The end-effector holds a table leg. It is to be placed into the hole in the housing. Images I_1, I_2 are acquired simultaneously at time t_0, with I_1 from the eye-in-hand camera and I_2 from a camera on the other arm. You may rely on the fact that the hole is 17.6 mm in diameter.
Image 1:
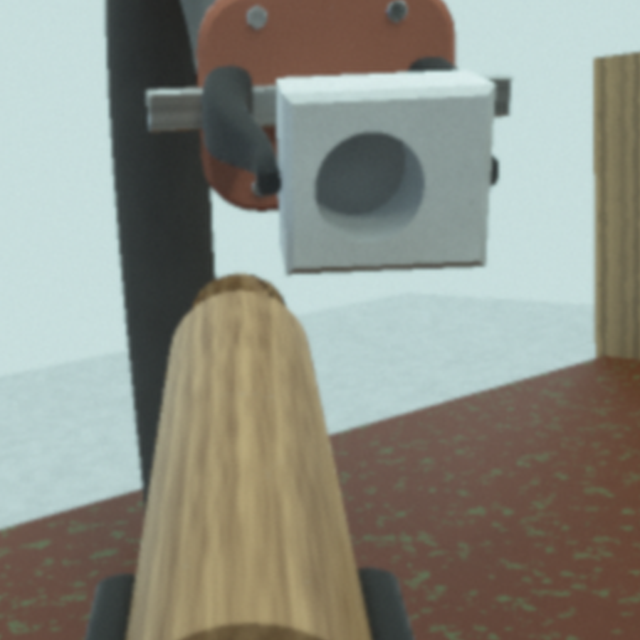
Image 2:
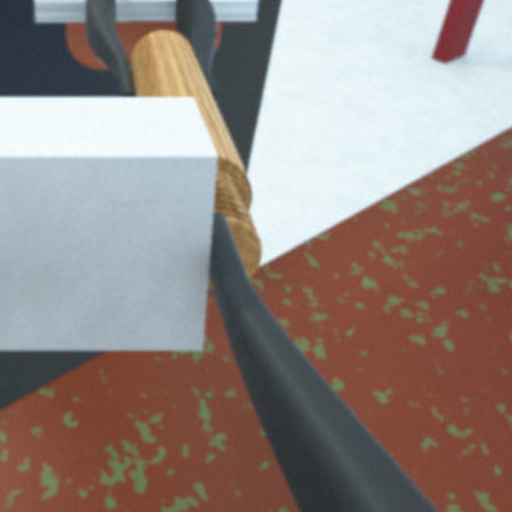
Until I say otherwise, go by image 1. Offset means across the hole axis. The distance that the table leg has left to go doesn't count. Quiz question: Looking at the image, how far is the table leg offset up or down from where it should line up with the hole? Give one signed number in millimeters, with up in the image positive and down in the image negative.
-19 mm
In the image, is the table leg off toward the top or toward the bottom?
Bottom
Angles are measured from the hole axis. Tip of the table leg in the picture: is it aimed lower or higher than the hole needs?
lower
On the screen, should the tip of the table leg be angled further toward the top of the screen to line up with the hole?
Yes
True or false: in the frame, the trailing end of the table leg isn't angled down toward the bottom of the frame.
True
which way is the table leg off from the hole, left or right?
left
